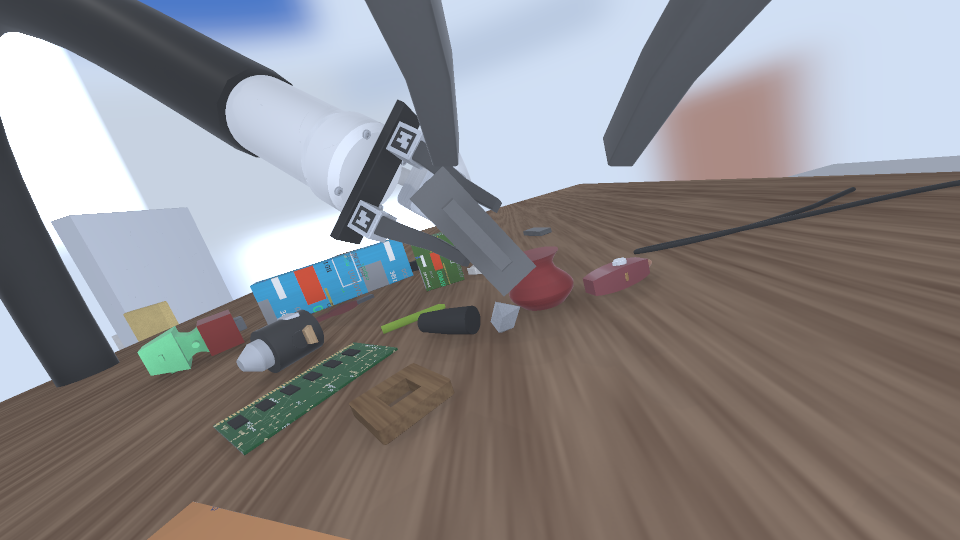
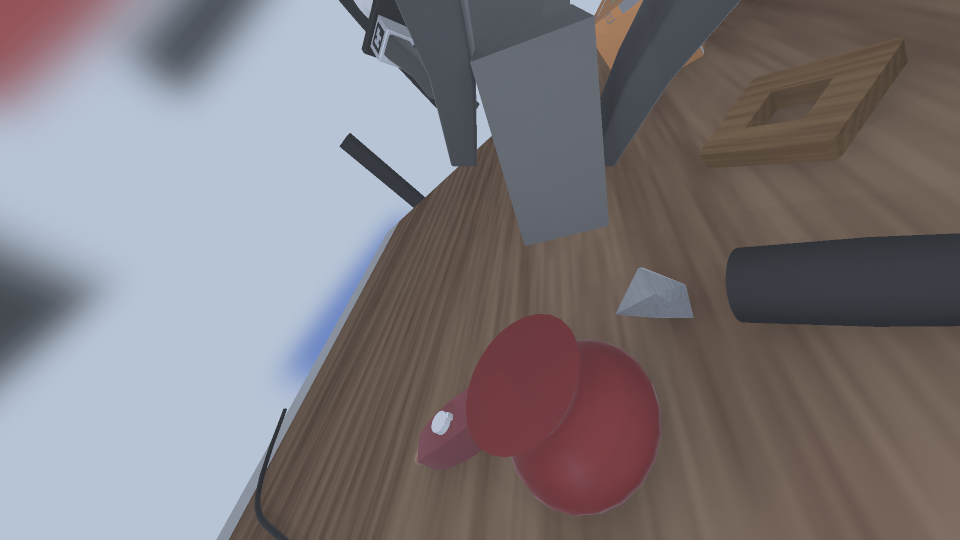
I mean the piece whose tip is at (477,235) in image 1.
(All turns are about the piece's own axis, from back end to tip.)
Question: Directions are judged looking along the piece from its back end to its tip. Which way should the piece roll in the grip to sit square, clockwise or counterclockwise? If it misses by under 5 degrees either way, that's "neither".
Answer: clockwise
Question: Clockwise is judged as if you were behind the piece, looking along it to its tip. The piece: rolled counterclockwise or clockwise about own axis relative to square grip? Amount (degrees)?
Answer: counterclockwise, 18 degrees
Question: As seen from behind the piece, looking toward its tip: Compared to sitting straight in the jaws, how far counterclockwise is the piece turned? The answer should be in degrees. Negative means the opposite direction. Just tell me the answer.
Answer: 18
